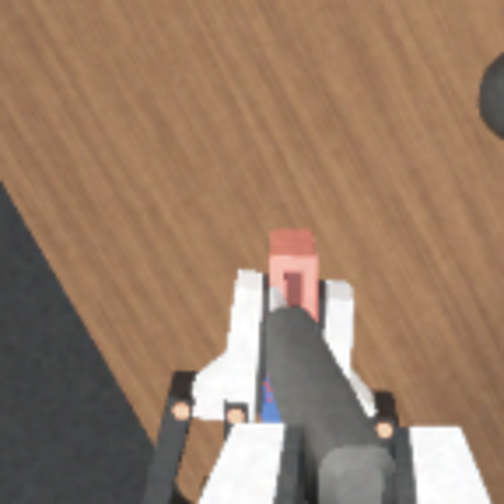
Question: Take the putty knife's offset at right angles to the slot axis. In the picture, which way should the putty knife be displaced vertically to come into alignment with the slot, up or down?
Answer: Down
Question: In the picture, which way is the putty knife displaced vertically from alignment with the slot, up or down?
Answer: Up
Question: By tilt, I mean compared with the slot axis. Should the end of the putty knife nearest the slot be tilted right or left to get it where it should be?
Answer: right
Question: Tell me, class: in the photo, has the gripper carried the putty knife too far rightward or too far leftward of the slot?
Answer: It has carried it too far leftward.
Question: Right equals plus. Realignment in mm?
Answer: 5 mm
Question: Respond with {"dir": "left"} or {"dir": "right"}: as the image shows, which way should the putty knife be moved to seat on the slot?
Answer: {"dir": "right"}
